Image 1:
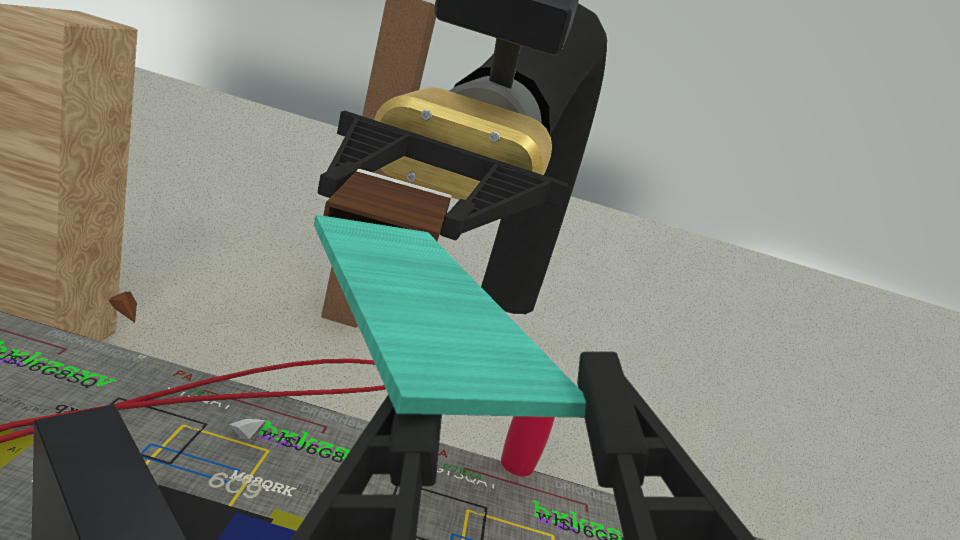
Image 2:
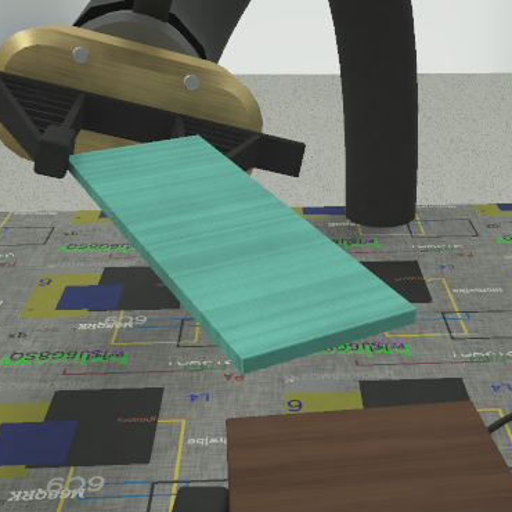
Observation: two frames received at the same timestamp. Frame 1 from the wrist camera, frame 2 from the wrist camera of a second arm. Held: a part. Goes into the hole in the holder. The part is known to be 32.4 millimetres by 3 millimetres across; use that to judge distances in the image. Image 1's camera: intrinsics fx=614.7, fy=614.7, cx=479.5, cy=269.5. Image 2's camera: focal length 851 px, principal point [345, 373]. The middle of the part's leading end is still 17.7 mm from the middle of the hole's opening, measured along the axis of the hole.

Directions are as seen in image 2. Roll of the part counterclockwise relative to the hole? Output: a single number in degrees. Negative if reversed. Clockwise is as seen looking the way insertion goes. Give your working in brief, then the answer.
Across its tip, its midline runs from [242, 367] to [416, 316]
Matched to the hole, that would run from [242, 366] to [416, 316]
So it's rolled about 0°
So: 0
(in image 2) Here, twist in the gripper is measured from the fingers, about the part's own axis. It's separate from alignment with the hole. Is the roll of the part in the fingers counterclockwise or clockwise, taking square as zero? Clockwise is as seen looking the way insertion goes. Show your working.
Across its tip, its midline runs from [242, 367] to [416, 316]
Square in the fingers, that would run from [245, 342] to [411, 338]
So it's rolled about 16° clockwise
So: clockwise
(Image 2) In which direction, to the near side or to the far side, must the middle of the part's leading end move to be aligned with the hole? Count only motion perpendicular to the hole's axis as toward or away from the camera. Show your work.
Image 2: tip at [333, 340], hole at [351, 428]
Image 1: tip at [372, 228], hole at [380, 226]
Let g be the gap along the axis, d the offset away from image 2's camera, and s the offset to the right in image 2
s ≈ 1.2 mm
In image 2 it looks 14.4 mm out along the axis: 0.54 g - 0.84 d + 0.01 s = 14.4
In image 1 it looks 1.6 mm out along the axis: 0.39 g + 0.92 d + 0.05 s = 1.6
Solving: g = 17.6 mm, d = -5.8 mm
So: far side
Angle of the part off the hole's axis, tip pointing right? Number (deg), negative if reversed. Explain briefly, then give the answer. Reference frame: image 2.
Tip at [333, 340]
50 mm back along its center line: [207, 220]
If it were straight, that would be at [303, 239]
The difference has a component of 84.1 px left
At about 4.84 px/mm, that's 84.1 / 4.84 = 17.4 mm
Its tail end leans asin(17.4 / 50) = 20° that way, so its tip points right
So: 20
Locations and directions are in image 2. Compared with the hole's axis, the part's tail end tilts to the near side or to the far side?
near side
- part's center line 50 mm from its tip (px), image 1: [422, 298]
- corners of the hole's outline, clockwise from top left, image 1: [329, 206], [433, 235], [430, 247], [327, 218]
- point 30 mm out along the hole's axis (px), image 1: [357, 263]
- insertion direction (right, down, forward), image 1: [0.05, -0.39, 0.92]
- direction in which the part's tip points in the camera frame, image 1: [-0.36, -0.35, 0.86]
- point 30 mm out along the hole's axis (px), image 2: [326, 340]
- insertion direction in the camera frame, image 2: [0.14, 0.46, -0.87]
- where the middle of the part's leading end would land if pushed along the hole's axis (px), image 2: [350, 393]
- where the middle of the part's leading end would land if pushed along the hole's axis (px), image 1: [385, 209]
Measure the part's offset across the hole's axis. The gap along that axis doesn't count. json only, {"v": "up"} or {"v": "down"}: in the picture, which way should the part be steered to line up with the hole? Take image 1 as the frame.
{"v": "down"}
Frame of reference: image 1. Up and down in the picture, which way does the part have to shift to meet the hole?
Down
